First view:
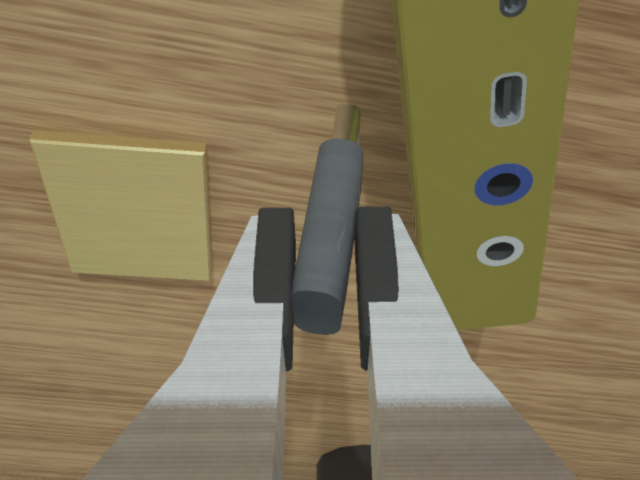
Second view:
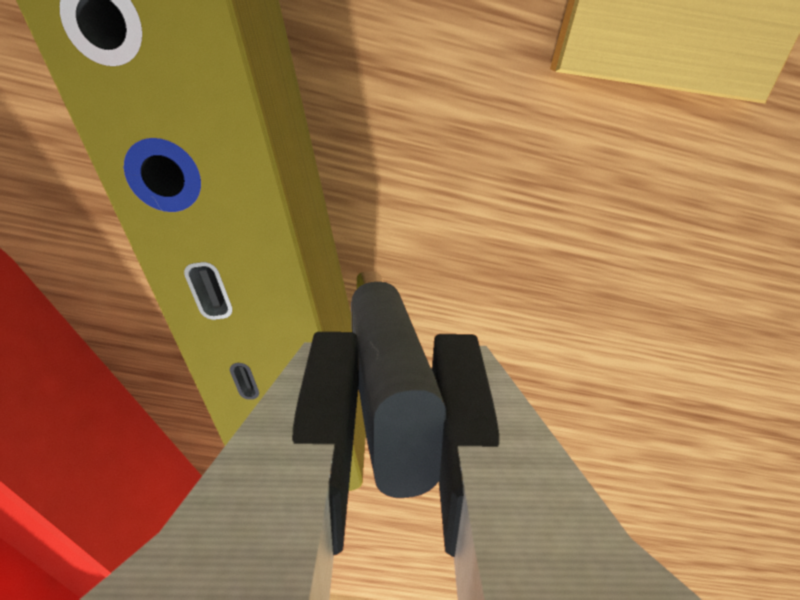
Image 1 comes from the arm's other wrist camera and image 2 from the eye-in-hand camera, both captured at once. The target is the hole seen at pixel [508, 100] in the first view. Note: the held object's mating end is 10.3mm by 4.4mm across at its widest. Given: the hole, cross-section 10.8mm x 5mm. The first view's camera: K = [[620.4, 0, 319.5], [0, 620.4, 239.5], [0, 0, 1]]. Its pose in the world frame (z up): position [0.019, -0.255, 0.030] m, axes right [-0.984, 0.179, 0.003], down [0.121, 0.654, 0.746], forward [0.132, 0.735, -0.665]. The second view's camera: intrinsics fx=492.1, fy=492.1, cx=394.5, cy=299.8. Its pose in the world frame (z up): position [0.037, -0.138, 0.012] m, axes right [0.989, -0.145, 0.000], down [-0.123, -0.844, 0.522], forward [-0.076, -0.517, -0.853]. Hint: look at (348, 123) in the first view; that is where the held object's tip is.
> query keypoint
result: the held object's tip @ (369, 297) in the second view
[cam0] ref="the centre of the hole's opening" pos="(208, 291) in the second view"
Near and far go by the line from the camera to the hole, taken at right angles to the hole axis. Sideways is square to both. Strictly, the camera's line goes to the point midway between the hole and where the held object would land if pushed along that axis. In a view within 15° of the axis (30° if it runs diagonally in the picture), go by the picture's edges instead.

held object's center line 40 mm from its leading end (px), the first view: (316, 312)
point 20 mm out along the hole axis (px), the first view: (532, 171)
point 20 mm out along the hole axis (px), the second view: (166, 357)
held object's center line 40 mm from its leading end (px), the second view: (409, 445)
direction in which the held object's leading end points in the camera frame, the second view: [-0.15, -0.40, 0.90]
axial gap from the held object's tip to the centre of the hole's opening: 4.2 mm
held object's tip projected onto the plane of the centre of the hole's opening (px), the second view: (370, 286)
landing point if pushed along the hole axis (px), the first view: (347, 110)
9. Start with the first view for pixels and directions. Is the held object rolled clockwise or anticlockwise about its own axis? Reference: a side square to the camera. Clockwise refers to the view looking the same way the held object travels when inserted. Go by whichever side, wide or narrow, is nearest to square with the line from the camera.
anticlockwise
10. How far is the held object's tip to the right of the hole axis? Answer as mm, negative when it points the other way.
-29.8
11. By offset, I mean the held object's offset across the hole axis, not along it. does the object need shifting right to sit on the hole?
yes
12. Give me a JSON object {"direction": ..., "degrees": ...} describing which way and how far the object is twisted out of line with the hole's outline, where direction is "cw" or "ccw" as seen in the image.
{"direction": "cw", "degrees": 10}
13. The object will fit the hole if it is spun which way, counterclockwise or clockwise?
counterclockwise
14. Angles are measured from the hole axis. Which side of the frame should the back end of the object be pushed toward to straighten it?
Right
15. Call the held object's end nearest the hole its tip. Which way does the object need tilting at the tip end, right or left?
Left
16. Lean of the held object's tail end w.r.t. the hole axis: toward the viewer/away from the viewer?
away
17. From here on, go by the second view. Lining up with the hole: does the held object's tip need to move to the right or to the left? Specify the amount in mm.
left, 27.5 mm
